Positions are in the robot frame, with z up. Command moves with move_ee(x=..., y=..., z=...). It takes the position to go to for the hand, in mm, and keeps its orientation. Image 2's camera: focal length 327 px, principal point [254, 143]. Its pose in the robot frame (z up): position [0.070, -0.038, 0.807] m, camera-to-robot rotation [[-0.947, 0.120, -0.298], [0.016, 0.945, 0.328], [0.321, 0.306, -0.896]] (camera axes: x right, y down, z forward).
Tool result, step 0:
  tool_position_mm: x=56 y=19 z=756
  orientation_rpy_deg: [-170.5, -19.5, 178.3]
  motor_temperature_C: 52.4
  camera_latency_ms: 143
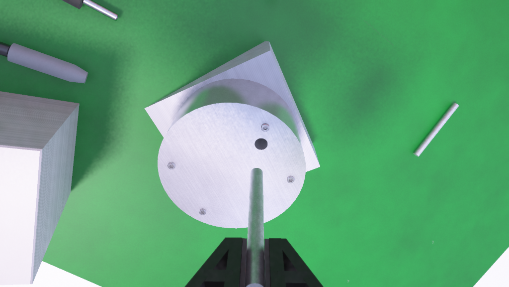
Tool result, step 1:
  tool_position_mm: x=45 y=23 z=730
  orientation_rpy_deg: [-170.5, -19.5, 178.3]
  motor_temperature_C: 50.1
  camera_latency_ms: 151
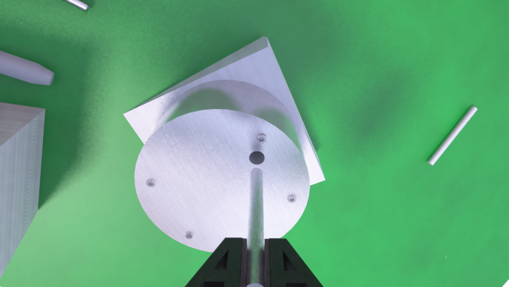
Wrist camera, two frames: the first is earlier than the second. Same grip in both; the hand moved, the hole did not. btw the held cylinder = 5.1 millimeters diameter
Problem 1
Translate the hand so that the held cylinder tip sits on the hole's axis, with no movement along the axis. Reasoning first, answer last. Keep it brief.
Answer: Now at x=45 y=23 z=730
Move by x=0 y=-1 z=0
x: 45 + 0 = 45
y: 23 - 1 = 22
z: 730 + 0 = 730
Answer: move_ee(x=45, y=22, z=730)

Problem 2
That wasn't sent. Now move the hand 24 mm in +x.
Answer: move_ee(x=69, y=23, z=730)

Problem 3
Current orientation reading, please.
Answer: [-170.5, -19.5, 178.3]
